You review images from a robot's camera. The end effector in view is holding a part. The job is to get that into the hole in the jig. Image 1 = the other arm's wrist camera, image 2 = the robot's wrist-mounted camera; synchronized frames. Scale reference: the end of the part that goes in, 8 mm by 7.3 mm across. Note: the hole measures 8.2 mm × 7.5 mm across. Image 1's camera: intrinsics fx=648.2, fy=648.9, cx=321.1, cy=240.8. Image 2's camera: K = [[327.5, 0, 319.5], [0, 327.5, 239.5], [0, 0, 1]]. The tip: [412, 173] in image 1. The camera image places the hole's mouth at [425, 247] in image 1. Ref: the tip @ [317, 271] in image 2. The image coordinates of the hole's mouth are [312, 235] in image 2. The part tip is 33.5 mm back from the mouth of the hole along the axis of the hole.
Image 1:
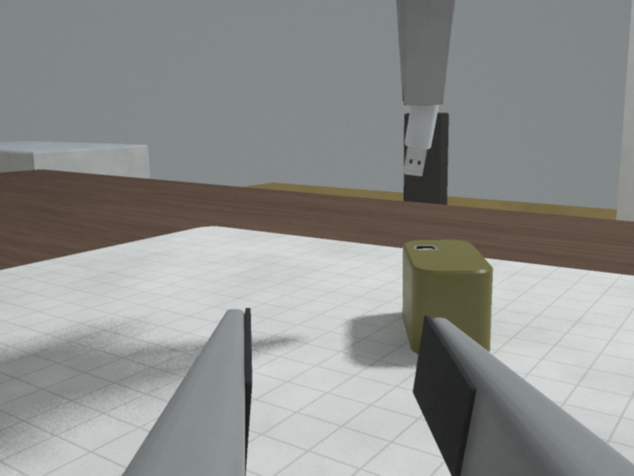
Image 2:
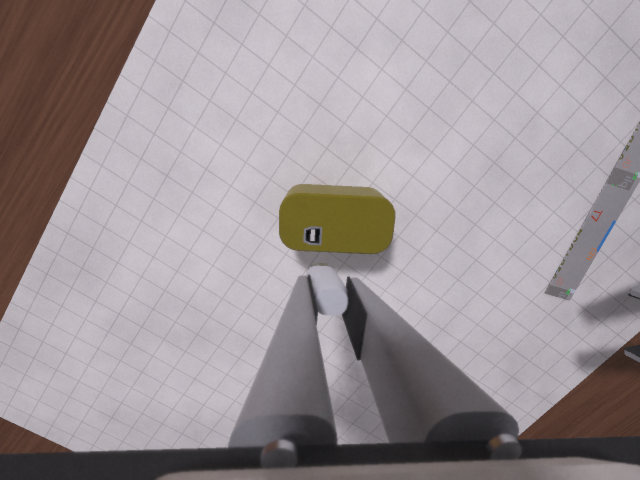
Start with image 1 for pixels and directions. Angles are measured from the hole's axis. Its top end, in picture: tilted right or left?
right

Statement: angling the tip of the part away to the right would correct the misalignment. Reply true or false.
true

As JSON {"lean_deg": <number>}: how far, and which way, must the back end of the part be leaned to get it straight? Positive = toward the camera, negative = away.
{"lean_deg": -5}

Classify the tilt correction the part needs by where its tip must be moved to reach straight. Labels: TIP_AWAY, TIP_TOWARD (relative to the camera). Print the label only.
TIP_TOWARD

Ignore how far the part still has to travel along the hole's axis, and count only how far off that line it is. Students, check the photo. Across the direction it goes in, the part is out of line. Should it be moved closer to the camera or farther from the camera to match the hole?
Farther

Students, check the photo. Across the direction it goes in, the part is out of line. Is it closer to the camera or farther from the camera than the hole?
Closer

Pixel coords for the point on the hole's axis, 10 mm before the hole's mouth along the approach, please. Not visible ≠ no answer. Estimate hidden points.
[425, 225]

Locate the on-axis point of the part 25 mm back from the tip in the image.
[422, 115]

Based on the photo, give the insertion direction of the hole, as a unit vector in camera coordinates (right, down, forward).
[0.02, 0.98, 0.20]

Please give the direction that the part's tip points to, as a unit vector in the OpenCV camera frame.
[-0.14, 0.94, 0.30]

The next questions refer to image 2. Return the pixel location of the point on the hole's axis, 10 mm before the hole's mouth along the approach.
[312, 241]

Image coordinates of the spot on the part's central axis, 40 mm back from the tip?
[330, 301]

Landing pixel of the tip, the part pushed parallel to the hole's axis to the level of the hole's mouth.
[318, 247]

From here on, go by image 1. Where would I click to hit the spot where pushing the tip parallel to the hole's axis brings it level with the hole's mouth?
[411, 249]

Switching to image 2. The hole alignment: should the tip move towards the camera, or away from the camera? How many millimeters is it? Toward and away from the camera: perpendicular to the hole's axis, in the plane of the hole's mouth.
towards, 6.5 mm

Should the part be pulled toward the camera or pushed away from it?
pulled
